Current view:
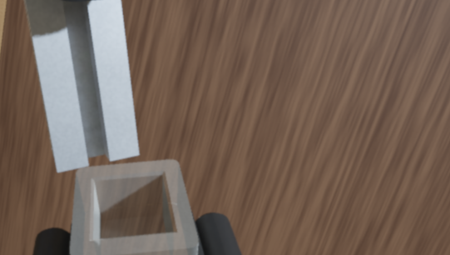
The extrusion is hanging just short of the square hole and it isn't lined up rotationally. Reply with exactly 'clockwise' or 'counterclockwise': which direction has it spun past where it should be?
counterclockwise
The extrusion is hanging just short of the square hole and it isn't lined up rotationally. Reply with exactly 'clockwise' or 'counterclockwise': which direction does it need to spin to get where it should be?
clockwise
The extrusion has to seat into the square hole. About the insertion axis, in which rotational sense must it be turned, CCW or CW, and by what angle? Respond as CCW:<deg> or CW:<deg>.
CW:14
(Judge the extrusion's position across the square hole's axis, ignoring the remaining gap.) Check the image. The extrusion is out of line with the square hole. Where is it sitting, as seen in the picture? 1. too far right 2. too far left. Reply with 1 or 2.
2
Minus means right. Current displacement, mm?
8.7 mm
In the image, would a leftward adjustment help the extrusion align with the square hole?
No
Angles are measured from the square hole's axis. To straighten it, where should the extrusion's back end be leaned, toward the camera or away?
It should be leaned toward the camera.
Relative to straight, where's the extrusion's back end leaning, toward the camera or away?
It's leaning away from the camera.
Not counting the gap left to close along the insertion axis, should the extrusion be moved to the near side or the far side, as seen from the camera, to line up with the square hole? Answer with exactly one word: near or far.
near
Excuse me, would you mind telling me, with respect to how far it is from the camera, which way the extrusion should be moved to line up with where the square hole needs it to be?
Nearer the camera
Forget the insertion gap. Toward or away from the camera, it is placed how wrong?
Too far away from the camera
